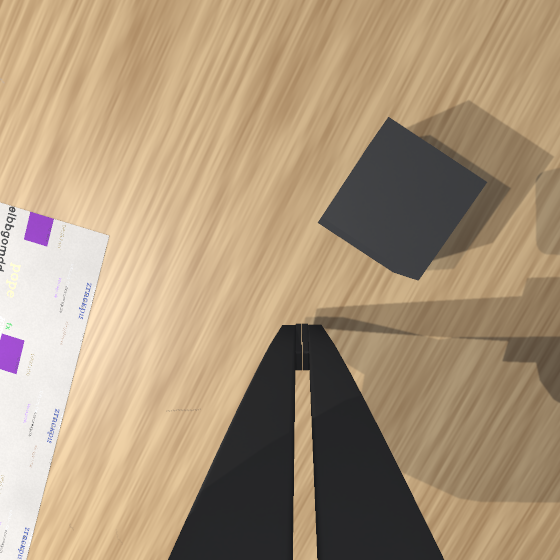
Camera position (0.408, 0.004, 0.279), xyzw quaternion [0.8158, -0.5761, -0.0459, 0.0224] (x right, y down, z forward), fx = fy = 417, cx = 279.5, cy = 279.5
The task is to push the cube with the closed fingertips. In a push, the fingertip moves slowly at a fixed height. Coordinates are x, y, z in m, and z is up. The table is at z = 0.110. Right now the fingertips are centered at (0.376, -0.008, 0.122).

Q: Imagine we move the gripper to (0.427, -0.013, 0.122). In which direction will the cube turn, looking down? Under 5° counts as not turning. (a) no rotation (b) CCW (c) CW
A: c

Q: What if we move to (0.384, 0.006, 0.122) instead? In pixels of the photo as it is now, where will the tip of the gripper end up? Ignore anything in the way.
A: (274, 300)
